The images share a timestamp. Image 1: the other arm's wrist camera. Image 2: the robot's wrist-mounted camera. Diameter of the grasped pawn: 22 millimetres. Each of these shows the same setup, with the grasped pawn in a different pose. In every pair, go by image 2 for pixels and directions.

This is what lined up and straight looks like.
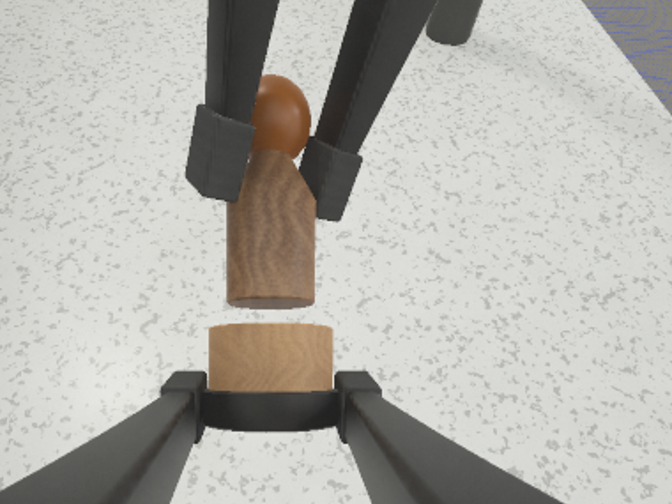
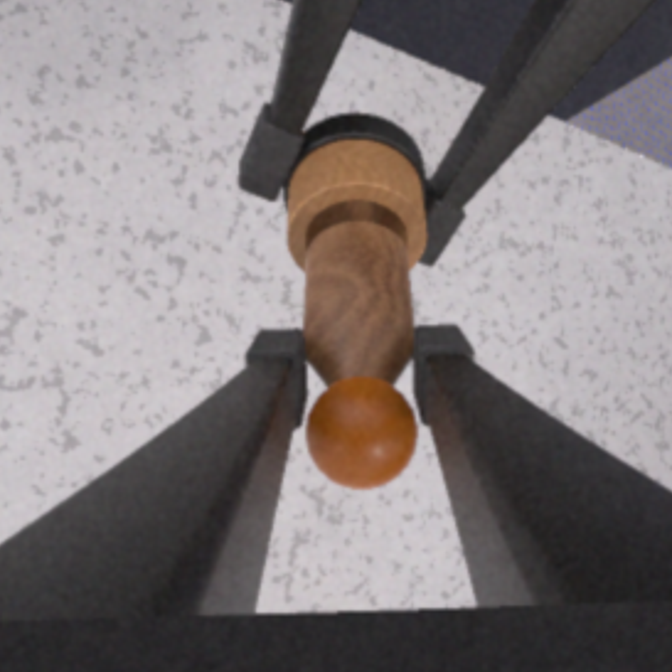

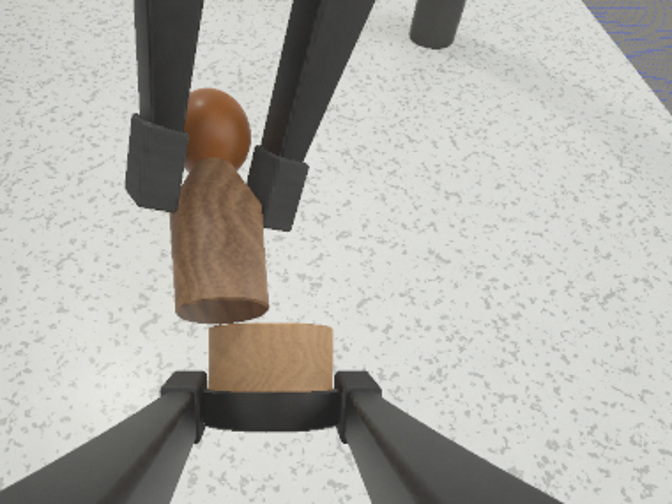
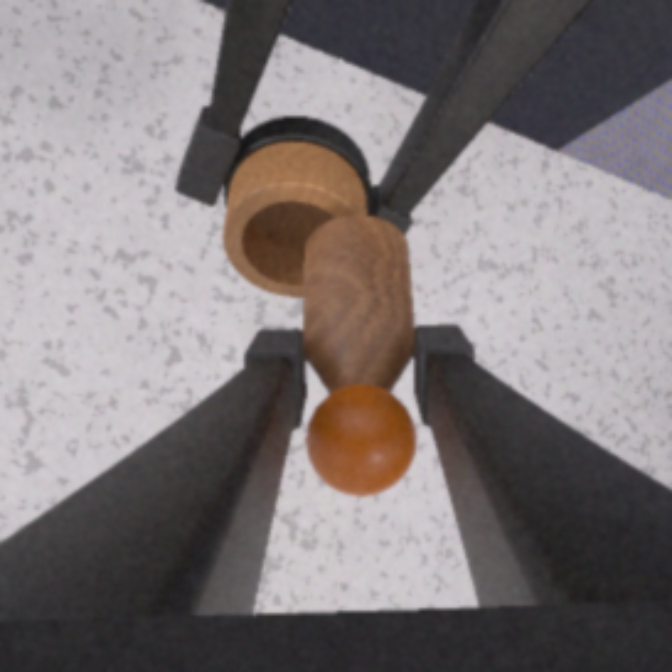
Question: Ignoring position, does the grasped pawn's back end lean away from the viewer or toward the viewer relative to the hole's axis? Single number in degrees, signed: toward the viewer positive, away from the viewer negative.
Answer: -9.4
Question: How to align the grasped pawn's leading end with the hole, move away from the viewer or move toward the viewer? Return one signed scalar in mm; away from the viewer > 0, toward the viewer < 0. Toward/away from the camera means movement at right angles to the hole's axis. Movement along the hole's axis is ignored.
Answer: +2
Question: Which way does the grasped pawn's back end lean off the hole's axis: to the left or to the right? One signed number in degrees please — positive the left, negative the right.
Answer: -0.4
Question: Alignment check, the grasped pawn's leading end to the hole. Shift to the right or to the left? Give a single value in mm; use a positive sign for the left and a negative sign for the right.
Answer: +13
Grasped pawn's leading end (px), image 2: x=357, y=251
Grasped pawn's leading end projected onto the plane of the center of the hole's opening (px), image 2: x=357, y=242
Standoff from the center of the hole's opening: 3 mm
